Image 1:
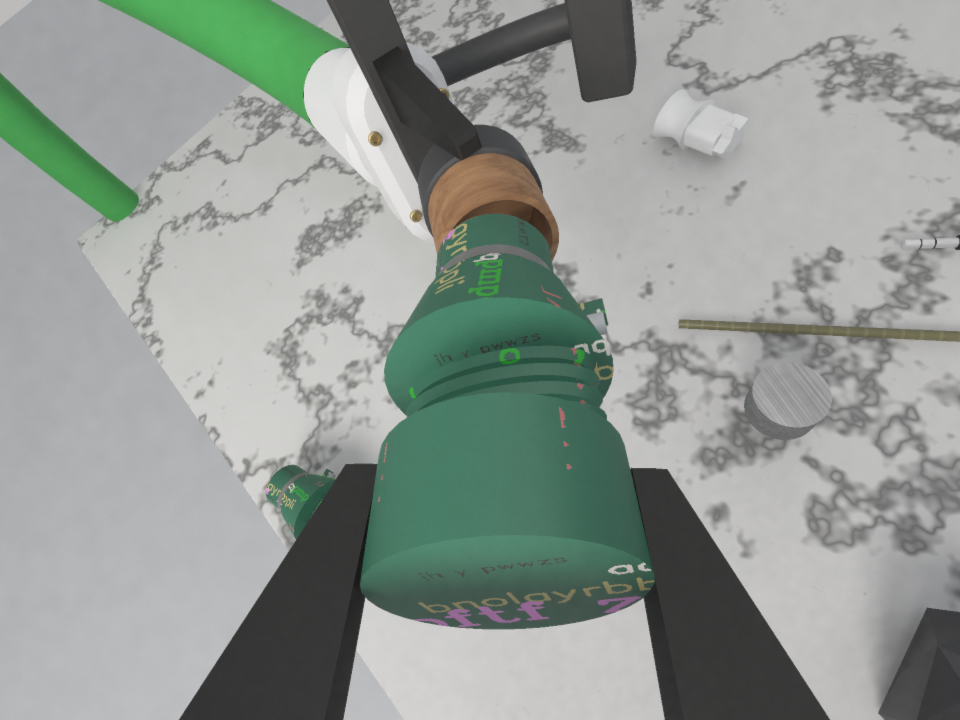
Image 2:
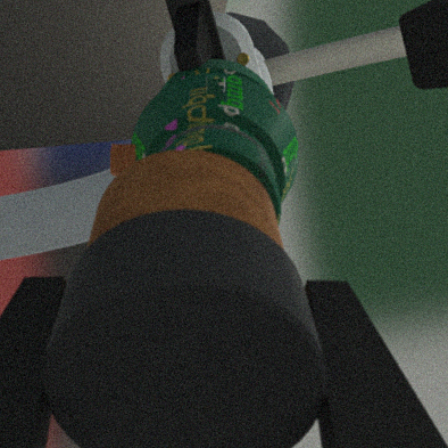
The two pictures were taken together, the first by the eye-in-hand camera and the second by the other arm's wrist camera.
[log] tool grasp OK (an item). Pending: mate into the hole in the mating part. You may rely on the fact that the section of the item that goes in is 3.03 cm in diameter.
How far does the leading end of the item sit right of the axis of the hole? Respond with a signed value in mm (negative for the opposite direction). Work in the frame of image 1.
-2.4

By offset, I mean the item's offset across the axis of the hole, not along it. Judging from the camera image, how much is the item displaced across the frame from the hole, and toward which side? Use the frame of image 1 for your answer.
2.4 mm toward the left

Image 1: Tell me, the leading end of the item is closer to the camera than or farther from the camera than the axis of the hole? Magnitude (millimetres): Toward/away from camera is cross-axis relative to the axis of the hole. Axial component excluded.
5.4 mm closer

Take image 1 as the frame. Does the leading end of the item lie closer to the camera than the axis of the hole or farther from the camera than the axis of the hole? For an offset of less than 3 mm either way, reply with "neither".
Closer

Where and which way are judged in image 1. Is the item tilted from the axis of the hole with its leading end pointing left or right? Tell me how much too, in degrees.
10.1 degrees right

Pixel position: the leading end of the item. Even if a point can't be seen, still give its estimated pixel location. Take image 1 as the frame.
[493, 261]

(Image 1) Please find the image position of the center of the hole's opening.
[499, 249]

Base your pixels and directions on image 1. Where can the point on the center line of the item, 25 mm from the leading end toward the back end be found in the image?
[496, 327]

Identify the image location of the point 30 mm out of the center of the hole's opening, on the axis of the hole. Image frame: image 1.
[524, 321]

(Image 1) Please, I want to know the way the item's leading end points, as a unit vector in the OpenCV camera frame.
[0.00, -0.75, 0.66]

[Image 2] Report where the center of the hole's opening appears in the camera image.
[185, 230]

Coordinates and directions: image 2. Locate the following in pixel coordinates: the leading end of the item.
[211, 212]

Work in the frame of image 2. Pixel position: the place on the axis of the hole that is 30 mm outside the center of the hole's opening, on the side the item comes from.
[185, 161]

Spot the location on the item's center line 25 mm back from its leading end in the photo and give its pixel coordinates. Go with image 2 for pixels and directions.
[212, 175]

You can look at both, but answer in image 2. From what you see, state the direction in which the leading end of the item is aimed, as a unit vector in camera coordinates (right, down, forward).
[-0.08, 0.27, -0.96]

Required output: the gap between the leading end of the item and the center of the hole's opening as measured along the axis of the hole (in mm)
10.6

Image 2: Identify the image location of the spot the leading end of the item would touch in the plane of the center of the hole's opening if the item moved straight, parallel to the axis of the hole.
[212, 240]

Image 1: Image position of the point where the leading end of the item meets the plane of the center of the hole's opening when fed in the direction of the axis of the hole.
[486, 238]

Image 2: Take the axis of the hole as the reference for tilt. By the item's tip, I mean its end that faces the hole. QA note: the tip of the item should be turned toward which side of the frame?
Right

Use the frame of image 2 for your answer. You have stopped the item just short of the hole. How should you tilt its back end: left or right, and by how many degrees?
Left, 2.9°
